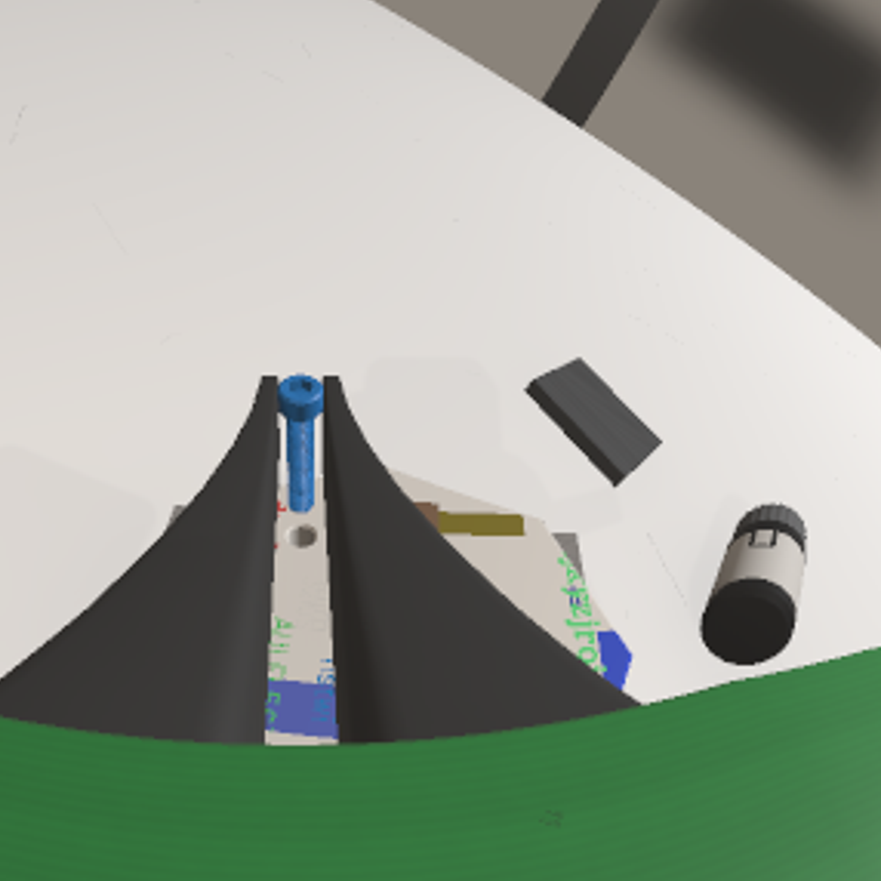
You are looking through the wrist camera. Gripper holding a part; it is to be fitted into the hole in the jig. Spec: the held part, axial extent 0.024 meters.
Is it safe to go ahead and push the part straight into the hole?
Yes. It's lined up and straight, so slide it straight in.
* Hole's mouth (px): (301, 535)
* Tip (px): (301, 504)
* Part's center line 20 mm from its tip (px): (300, 410)
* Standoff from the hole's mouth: 7.9 mm
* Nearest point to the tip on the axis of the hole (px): (301, 504)
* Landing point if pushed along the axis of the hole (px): (301, 535)
